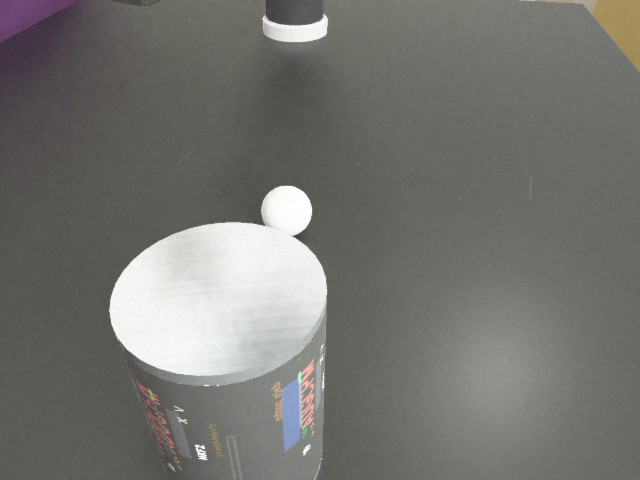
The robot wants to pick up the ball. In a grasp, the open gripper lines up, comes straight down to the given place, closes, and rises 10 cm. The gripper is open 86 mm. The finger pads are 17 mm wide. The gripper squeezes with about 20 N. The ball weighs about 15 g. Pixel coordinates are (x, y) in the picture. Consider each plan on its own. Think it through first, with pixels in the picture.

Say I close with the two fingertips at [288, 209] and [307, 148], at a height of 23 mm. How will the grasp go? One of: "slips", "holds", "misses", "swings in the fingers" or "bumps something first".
Way in: a finger hits the ball at [283, 195].
Answer: bumps something first

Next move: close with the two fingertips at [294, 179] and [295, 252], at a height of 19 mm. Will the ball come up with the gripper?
Way in: clear.
The fingers overlap it by 17 mm from their tips.
Width at the pads: 35 mm
Once gripped, the pads press on it about 10° from head-on.
Weight: about 15 g
Center of mass: [286, 211], 6 mm horizontally from the middle of where it's gripped
The pads can hold that.
Answer: Yes
